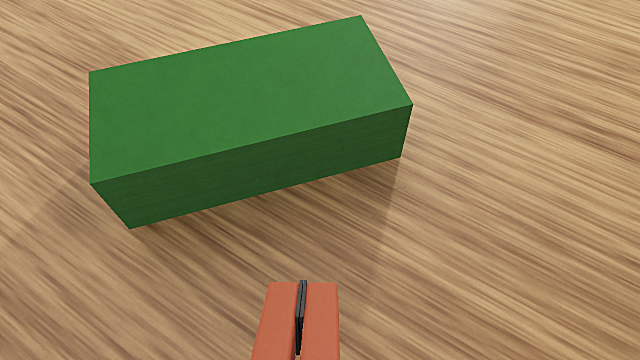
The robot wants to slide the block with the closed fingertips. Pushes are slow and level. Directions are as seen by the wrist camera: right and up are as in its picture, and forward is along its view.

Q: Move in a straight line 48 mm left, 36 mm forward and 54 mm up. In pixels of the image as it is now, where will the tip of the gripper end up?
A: (187, 138)

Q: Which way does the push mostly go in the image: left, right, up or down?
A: up

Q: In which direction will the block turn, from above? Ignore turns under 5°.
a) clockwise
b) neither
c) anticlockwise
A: a

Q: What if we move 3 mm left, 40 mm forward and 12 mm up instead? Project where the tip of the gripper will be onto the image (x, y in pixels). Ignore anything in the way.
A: (300, 241)

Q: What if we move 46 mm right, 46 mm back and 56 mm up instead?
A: (514, 91)

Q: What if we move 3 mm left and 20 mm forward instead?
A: (296, 282)

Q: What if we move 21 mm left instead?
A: (236, 297)

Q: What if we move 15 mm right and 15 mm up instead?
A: (349, 249)

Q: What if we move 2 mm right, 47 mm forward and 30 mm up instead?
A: (313, 198)
